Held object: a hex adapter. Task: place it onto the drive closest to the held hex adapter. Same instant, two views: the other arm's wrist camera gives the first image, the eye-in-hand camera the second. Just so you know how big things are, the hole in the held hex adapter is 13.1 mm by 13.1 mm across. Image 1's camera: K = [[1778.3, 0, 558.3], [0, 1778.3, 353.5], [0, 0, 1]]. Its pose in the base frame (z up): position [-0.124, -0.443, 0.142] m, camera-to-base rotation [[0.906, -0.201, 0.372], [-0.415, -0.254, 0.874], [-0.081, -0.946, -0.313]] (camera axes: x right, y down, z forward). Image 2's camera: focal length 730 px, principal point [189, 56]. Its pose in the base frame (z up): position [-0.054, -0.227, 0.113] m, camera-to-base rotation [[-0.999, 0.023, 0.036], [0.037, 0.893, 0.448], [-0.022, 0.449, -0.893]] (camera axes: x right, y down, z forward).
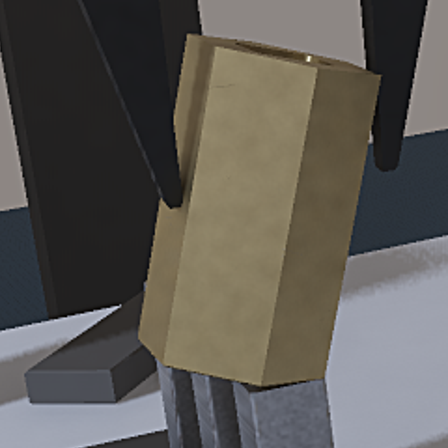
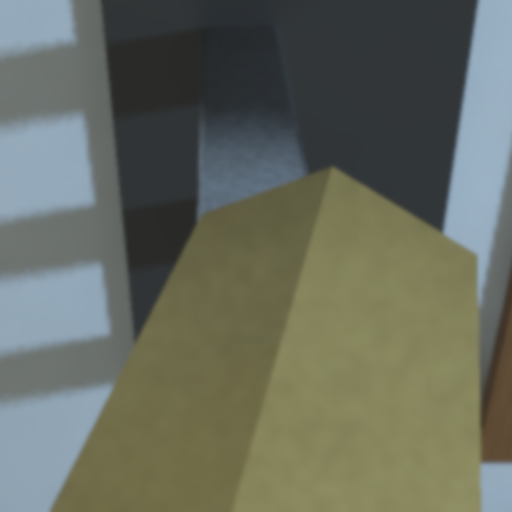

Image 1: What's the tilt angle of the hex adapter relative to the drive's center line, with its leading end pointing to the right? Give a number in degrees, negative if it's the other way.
-17
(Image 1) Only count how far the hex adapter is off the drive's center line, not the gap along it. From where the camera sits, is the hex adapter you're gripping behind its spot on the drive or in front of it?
In front
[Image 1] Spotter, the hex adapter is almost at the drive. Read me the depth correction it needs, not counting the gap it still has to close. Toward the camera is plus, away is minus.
-1.9 mm
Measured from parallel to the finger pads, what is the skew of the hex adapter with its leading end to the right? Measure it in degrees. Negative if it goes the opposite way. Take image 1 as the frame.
-18
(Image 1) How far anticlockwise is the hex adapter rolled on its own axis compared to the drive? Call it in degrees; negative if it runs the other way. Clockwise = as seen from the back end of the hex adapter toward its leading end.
+3
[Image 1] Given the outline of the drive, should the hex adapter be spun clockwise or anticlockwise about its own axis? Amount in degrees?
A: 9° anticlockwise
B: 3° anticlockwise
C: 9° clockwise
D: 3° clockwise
D
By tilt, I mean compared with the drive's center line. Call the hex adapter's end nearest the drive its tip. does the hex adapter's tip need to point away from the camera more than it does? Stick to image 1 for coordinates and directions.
yes
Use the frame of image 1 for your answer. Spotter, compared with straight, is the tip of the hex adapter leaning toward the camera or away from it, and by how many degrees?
Toward the camera, 3°
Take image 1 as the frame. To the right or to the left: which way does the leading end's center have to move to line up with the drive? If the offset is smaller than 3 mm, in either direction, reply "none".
right
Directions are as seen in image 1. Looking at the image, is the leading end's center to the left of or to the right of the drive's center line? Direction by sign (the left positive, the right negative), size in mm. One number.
+7.1
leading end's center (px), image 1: [230, 359]
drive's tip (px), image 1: [277, 375]
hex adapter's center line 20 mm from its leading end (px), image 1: [252, 238]
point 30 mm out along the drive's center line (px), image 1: [253, 196]
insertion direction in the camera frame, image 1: [0.08, 0.95, 0.31]
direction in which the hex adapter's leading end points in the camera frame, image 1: [-0.20, 0.96, 0.20]
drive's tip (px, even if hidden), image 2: [257, 264]
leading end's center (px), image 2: [331, 291]
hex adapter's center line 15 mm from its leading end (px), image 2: [303, 413]
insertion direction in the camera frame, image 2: [0.02, -0.45, 0.89]
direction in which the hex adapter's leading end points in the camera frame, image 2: [0.32, -0.42, 0.85]
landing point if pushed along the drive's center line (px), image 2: [325, 261]
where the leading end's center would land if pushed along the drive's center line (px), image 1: [234, 385]
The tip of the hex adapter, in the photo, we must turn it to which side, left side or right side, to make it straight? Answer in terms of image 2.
left
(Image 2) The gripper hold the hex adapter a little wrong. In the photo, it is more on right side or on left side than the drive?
Right side
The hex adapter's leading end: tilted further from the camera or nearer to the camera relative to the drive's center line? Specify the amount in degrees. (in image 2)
4° further
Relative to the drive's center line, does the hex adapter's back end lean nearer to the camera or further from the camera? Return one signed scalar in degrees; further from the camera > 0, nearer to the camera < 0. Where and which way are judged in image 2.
-4
